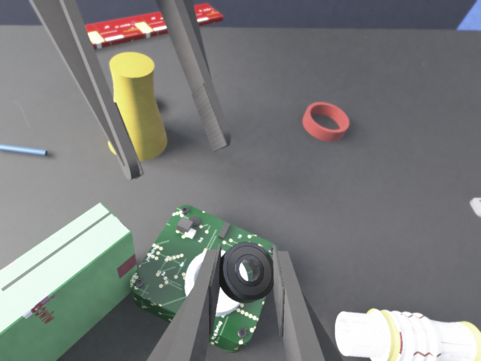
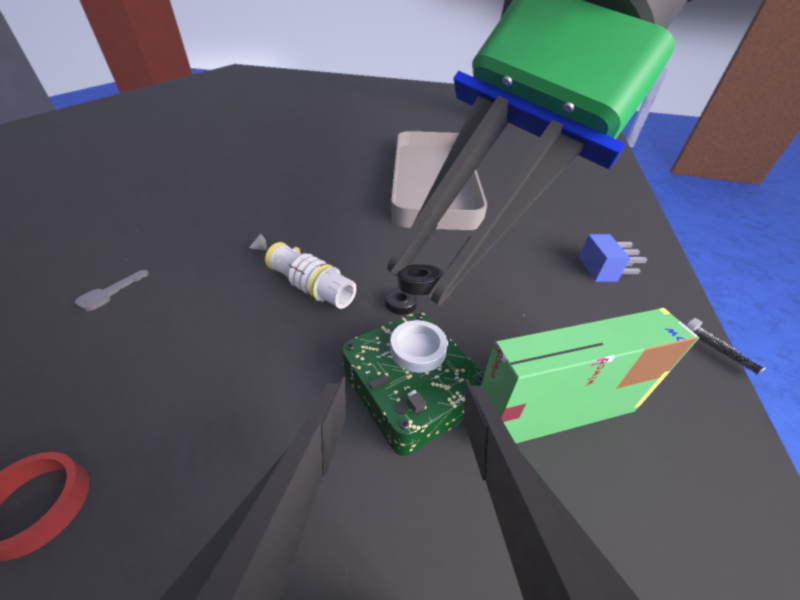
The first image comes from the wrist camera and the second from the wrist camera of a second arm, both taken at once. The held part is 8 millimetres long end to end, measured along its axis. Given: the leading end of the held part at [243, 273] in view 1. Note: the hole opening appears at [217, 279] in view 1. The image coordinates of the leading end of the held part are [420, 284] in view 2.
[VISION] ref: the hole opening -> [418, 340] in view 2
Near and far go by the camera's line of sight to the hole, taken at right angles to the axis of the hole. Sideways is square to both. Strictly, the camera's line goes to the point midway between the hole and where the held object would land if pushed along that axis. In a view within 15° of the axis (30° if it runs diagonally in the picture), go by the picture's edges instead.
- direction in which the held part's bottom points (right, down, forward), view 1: [-0.36, 0.46, 0.81]

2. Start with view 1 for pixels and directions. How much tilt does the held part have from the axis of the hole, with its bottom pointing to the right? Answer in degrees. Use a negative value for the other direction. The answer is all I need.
-13

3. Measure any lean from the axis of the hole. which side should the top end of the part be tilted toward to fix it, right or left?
left

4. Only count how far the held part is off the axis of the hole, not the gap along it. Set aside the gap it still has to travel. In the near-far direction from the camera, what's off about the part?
It's too near the camera.
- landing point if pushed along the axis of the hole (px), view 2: [416, 325]
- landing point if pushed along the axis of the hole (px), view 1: [231, 297]
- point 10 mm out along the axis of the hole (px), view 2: [420, 328]

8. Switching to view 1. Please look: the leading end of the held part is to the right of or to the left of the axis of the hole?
right
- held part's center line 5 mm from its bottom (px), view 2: [420, 276]
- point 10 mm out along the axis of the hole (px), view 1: [219, 271]

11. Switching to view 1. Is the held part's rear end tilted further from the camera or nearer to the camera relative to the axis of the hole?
nearer
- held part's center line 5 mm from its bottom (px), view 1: [247, 271]
